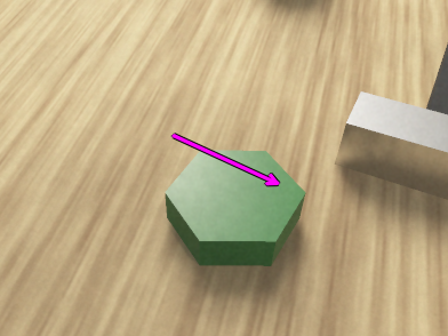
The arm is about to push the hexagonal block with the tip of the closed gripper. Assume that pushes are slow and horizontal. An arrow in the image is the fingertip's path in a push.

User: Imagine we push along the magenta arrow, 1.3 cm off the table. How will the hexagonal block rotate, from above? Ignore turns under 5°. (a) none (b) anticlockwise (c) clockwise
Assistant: c
